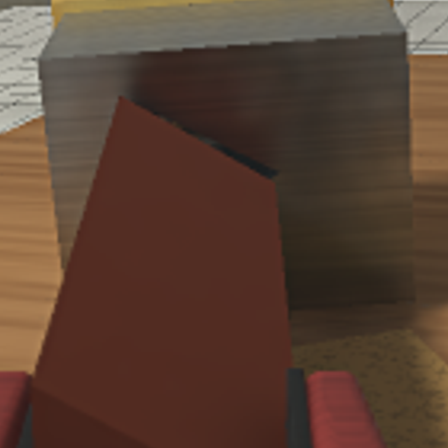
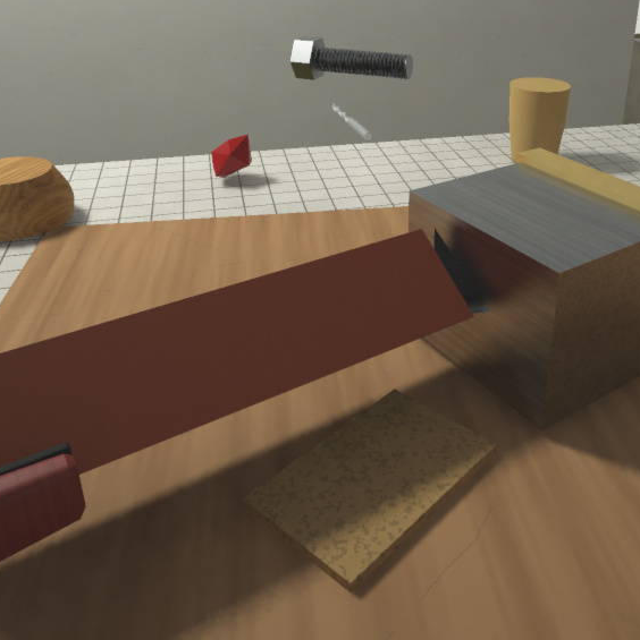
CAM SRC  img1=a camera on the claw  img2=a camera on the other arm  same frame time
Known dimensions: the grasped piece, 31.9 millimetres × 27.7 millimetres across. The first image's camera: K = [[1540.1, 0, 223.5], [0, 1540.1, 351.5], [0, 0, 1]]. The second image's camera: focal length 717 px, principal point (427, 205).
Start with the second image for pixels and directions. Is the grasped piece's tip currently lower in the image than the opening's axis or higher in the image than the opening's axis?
higher

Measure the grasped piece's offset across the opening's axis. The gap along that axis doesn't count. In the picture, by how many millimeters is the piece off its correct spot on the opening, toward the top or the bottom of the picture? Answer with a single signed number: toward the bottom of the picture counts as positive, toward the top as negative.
-1.2 mm

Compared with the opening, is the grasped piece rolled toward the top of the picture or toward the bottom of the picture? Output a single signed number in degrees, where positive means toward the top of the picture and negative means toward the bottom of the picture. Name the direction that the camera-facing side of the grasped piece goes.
-4

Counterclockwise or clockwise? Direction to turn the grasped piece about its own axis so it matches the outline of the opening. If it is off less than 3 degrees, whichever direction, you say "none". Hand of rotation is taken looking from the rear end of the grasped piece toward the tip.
counterclockwise
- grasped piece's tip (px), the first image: (173, 182)
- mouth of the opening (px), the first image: (178, 179)
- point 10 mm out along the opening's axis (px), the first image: (176, 194)
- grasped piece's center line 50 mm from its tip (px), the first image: (161, 272)
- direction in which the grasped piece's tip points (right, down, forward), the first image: [0.00, -0.37, 0.93]
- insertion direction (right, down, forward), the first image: [0.00, -0.37, 0.93]
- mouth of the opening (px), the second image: (451, 285)
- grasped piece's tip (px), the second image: (436, 286)
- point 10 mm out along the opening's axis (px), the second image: (425, 294)
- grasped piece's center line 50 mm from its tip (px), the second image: (288, 338)
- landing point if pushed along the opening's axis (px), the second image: (449, 281)
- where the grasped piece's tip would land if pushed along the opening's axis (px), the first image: (173, 174)
